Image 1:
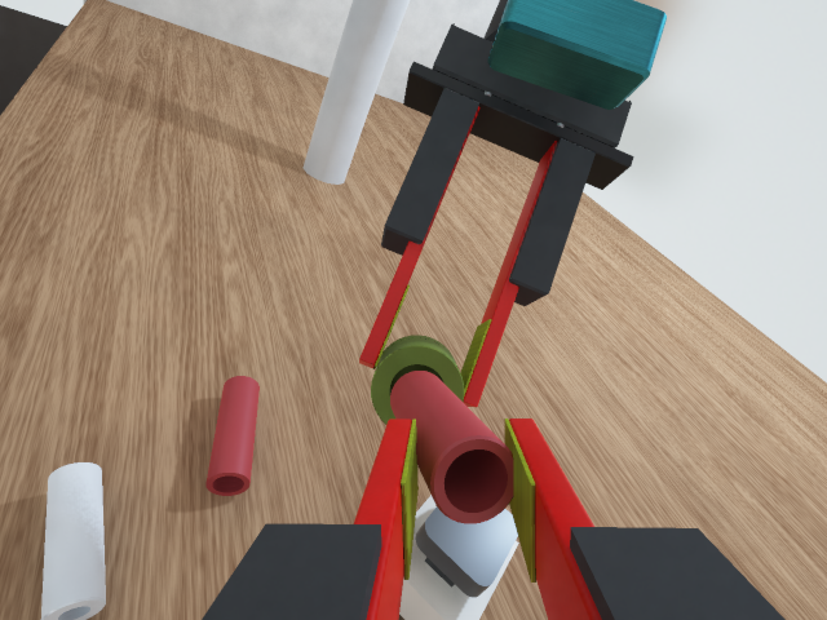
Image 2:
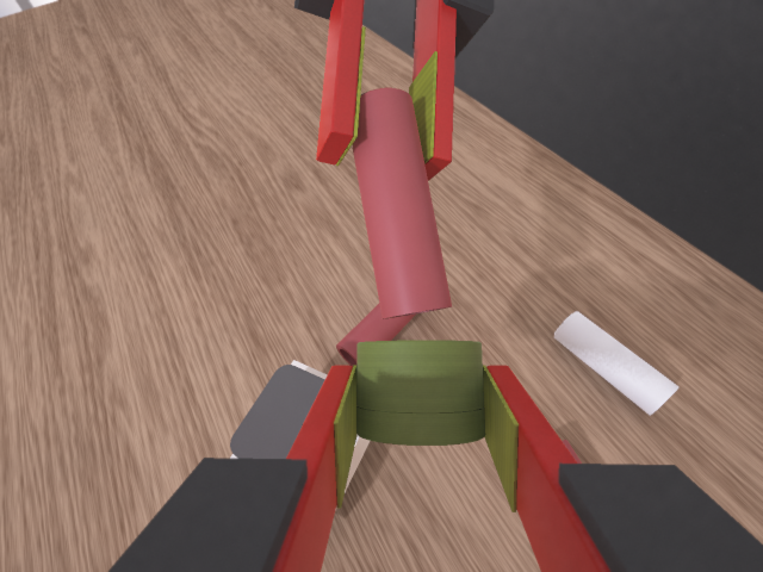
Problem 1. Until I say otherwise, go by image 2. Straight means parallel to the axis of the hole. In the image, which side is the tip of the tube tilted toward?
Right

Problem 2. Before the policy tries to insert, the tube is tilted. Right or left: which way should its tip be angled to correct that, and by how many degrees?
Left, 9 degrees

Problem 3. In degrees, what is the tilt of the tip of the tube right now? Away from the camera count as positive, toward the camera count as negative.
+5°

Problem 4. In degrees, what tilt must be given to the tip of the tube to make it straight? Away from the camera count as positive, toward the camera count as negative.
-5°

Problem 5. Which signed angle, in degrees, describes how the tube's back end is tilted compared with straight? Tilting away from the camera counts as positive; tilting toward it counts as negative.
-5°
